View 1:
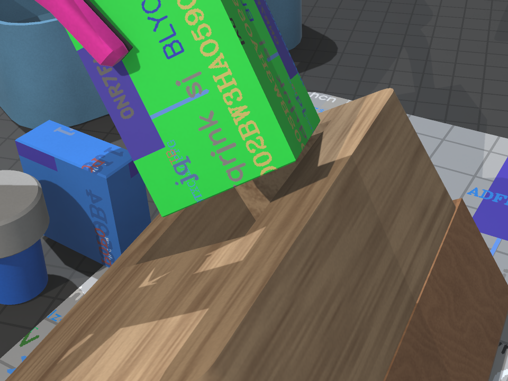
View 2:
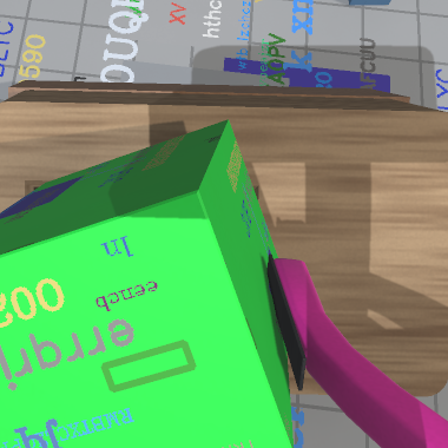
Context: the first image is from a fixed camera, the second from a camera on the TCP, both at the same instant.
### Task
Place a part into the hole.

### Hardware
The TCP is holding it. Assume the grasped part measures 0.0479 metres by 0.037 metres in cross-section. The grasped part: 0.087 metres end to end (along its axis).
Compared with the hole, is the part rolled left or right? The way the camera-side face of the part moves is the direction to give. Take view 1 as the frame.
Right
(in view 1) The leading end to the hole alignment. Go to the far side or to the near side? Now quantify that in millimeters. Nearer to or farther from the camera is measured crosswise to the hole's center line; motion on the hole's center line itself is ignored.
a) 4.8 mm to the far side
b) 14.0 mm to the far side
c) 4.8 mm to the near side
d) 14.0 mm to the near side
b
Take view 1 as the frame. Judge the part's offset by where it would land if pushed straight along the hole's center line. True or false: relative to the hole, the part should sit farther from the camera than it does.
True
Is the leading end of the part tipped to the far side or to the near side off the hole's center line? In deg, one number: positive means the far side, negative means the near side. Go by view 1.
-8
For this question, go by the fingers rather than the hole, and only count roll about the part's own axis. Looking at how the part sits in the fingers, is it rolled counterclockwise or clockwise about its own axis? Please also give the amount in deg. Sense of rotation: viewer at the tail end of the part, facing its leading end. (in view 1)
Counterclockwise, 22 degrees
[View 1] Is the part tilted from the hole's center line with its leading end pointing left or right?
Left
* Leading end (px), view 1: (248, 165)
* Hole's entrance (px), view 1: (228, 192)
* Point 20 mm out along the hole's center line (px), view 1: (191, 135)
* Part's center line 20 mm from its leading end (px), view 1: (215, 98)
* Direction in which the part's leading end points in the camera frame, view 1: [0.43, 0.89, 0.18]
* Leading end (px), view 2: (160, 222)
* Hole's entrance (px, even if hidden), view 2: (139, 275)
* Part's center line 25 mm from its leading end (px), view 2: (145, 250)
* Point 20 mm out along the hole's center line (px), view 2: (141, 302)
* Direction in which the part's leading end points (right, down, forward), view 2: [0.17, -0.12, 0.98]
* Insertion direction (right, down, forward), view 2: [0.00, -0.12, 0.99]
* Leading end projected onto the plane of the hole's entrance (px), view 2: (159, 215)
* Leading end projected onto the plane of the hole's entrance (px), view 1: (262, 188)
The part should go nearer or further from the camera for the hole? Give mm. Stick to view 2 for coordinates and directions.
Further, 15.0 mm.
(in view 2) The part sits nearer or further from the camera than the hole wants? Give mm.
Nearer, 15.0 mm.
